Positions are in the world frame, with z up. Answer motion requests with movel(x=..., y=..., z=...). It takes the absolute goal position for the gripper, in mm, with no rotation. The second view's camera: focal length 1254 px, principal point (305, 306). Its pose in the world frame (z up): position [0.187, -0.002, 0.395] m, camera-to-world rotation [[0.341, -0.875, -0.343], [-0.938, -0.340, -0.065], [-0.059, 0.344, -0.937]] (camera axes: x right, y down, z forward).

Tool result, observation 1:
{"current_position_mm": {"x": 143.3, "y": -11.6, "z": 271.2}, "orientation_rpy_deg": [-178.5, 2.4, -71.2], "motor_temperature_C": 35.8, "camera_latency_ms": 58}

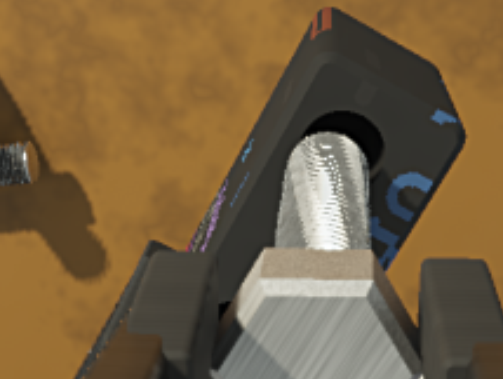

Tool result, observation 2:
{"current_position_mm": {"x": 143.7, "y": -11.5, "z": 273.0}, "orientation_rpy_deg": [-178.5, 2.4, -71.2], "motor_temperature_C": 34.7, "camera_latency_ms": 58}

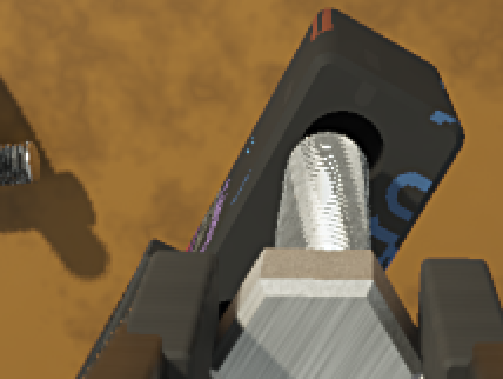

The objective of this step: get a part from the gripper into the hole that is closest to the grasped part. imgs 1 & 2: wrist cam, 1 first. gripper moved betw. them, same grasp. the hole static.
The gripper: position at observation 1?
{"x": 143.3, "y": -11.6, "z": 271.2}

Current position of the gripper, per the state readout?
{"x": 143.7, "y": -11.5, "z": 273.0}

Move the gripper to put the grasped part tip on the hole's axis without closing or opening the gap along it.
movel(x=145.8, y=-13.0, z=272.9)
